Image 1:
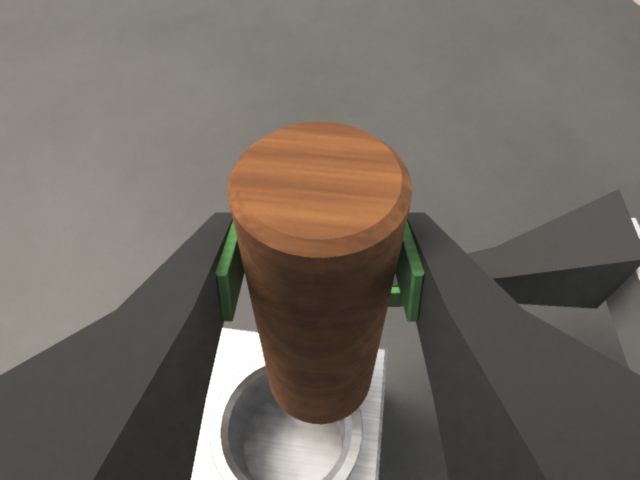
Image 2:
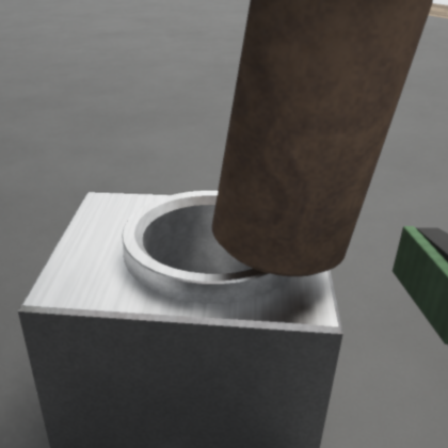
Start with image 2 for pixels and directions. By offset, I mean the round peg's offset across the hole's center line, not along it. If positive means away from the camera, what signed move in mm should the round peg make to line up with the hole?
+8 mm
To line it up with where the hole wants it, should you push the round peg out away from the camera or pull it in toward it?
Push out
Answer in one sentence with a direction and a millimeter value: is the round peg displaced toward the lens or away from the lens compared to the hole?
It is displaced 8 mm toward the lens.
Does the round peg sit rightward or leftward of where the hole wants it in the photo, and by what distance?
Rightward, 16 mm
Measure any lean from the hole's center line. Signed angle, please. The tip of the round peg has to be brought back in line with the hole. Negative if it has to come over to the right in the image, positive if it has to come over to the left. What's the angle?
-7°
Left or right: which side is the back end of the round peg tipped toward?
Right
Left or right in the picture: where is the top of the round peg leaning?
Right
